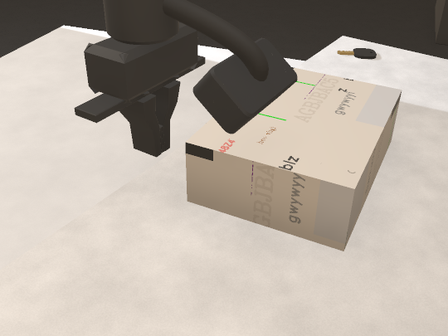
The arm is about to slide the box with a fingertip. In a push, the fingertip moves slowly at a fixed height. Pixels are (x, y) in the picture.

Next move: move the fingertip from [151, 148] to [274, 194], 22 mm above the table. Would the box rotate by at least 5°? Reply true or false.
true
